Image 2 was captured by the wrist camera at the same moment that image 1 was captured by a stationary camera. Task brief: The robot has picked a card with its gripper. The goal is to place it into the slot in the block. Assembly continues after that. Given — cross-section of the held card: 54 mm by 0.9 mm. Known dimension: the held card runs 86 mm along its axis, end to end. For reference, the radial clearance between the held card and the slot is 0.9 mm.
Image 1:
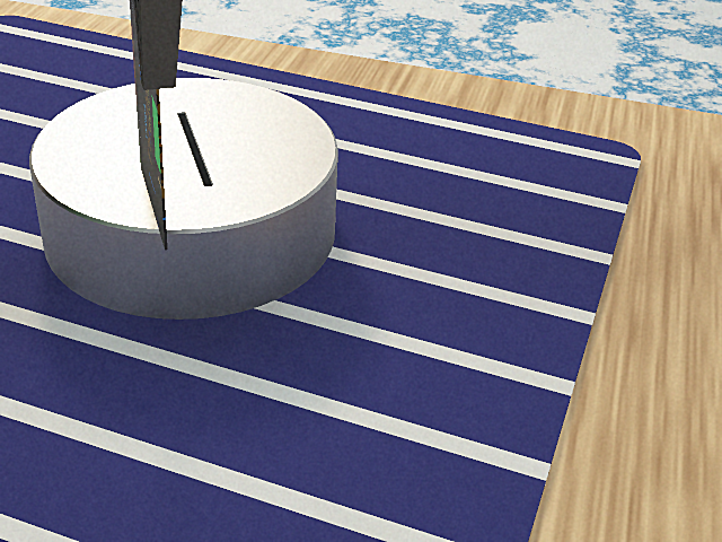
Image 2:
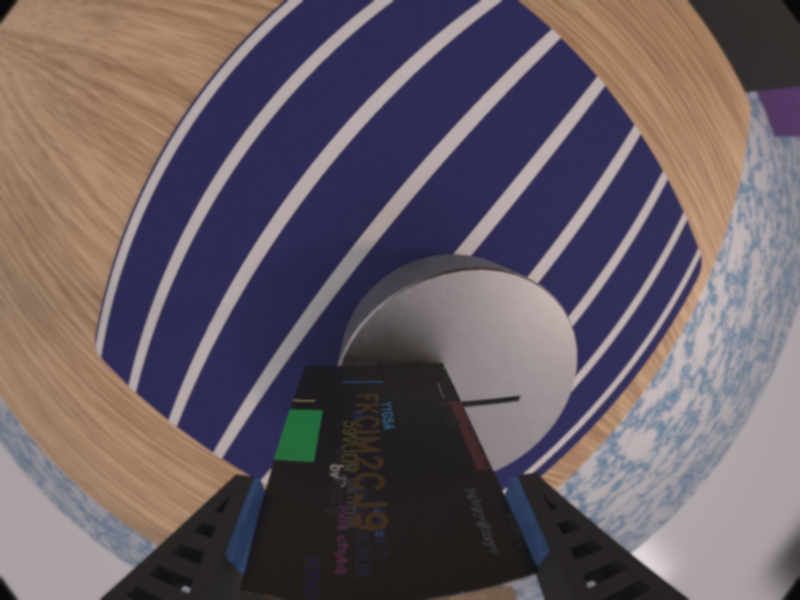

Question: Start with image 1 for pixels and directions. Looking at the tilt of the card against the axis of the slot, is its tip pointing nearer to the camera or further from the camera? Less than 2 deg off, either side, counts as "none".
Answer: none
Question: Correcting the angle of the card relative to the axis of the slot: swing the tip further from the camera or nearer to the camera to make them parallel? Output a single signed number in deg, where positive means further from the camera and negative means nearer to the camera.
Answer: 1
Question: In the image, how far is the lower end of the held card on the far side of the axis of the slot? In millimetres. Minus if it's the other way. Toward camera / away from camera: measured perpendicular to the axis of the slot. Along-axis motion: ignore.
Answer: -40.0
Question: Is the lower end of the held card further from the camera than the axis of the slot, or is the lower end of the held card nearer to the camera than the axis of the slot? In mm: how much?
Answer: Nearer, 40.0 mm
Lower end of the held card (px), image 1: (153, 206)
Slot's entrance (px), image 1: (194, 147)
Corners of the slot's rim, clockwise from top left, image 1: (177, 112), (184, 112), (212, 185), (204, 186)
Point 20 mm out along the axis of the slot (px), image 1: (191, 99)
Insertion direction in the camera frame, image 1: [-0.04, 0.80, 0.60]
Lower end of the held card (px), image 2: (374, 366)
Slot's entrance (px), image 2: (462, 404)
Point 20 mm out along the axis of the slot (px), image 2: (475, 433)
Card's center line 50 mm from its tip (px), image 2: (380, 463)
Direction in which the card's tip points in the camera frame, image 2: [-0.10, -0.30, 0.95]
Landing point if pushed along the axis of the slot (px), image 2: (374, 365)
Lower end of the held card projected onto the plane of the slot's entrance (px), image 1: (153, 208)
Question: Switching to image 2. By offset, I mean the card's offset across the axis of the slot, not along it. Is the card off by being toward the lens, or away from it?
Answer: Toward the lens, 30.4 mm.
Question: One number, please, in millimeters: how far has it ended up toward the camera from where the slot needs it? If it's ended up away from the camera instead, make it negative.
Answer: +30.4 mm
